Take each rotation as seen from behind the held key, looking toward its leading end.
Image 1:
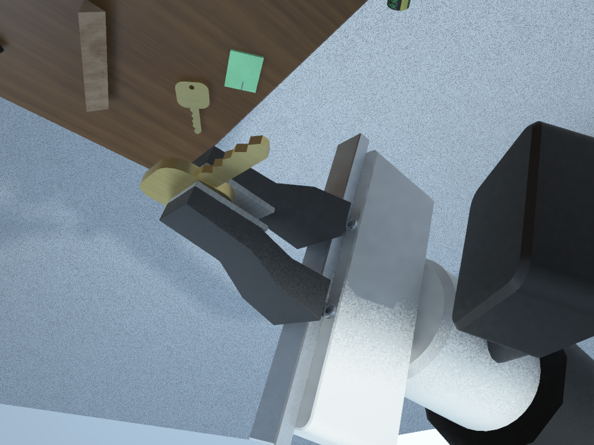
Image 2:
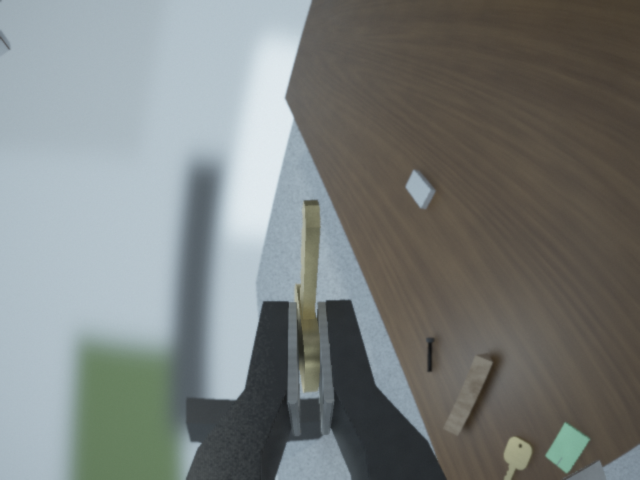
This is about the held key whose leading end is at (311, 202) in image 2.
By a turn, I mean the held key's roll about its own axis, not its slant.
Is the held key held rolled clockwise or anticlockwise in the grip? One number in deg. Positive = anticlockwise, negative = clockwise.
-5
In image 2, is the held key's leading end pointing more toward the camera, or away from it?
toward
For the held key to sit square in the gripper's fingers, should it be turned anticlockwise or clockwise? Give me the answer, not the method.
anticlockwise
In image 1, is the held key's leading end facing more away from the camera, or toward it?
toward
